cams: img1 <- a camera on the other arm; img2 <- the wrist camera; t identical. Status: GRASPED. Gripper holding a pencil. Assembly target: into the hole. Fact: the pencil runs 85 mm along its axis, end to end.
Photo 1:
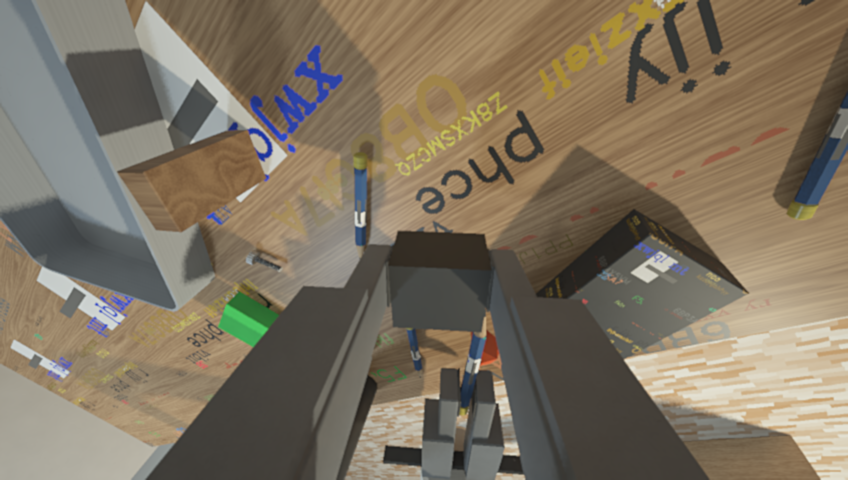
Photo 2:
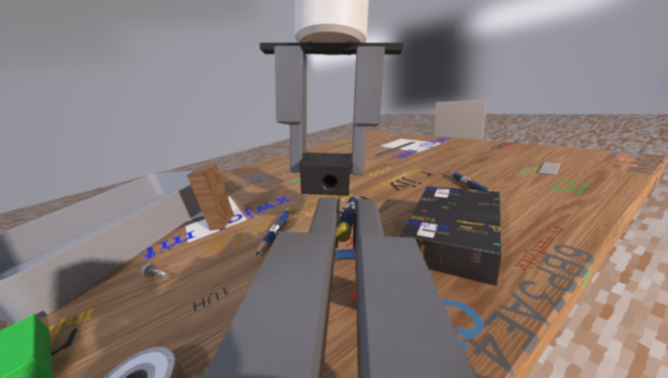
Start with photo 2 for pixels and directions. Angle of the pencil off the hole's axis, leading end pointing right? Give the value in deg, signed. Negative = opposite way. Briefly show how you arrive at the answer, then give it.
Leading end at (355, 196)
50 mm back along its center line: (349, 214)
If it were straight, that would be at (356, 226)
The difference has a component of 8.3 px left
At about 1.53 px/mm, that's 8.3 / 1.53 = 5.4 mm
Its back end leans asin(5.4 / 50) = 6° that way, so its leading end points right
Answer: 6
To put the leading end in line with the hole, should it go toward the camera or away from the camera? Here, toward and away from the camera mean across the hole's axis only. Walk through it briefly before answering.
Photo 2: leading end at (355, 196), hole at (329, 182)
Photo 1: leading end at (485, 309), hole at (446, 308)
Let g be the gap along the axis, d the offset away from photo 2's camera, and s the offset to the right in photo 2
s ≈ 23.2 mm
In photo 2 it looks 5.7 mm out along the axis: 0.36 g + 0.92 d - 0.14 s = 5.7
In photo 1 it looks -1.2 mm out along the axis: 0.7 g - 0.71 d - 0.08 s = -1.2
Solving: g = 7.7 mm, d = 6.7 mm
Answer: Toward
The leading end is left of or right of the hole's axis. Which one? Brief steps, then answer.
Leading end at (355, 196), hole at (329, 182)
Gap along the axis ≈ 7.8 mm
Pushed straight in, it lands at (355, 192)
Its miss has a component of 26.5 px right
Scale that way ≈ 1.14 px/mm
Offset = 26.5 / 1.14 = 23.2 mm
Answer: Right
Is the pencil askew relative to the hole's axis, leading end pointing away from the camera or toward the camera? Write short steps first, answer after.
If it were straight, the pencil would be seen about 23° from end-on
It's seen about 14° from end-on
Its back end leans 23 - 14 = 9° toward the camera, so its leading end points away from the camera
Answer: Away
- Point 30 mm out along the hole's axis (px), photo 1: (444, 344)
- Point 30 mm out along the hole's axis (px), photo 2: (326, 196)
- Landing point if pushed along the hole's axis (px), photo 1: (487, 299)
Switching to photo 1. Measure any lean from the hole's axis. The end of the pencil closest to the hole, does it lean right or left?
It leans right.
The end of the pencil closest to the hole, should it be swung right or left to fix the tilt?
It should be swung left.
